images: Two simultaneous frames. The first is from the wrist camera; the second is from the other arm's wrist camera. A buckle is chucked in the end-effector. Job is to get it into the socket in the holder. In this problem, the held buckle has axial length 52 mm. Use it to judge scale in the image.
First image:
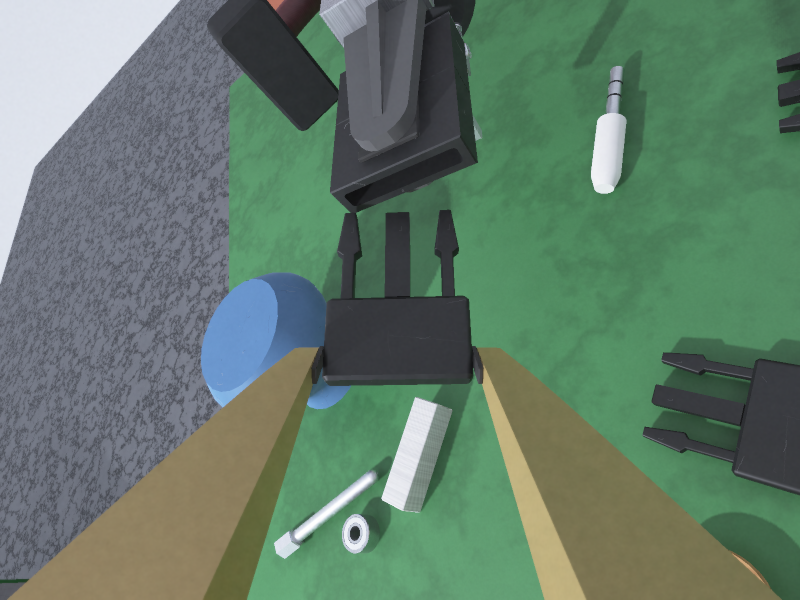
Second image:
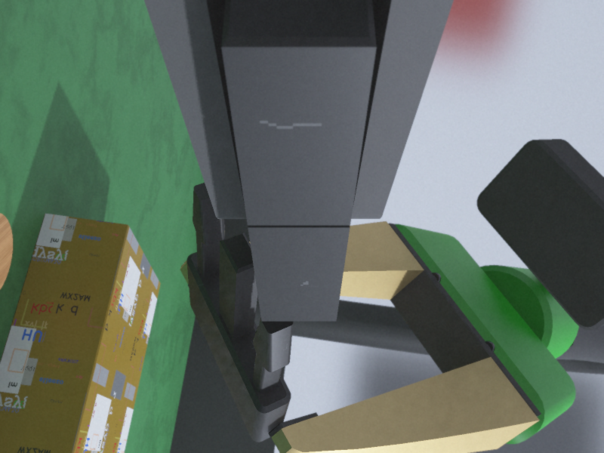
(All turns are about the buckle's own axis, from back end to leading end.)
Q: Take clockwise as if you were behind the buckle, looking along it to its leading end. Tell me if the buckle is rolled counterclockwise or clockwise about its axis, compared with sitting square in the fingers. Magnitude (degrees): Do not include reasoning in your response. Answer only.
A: Counterclockwise, 3.2°
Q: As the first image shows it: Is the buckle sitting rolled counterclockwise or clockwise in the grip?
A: Counterclockwise
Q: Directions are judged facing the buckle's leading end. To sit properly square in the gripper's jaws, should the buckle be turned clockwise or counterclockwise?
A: Counterclockwise
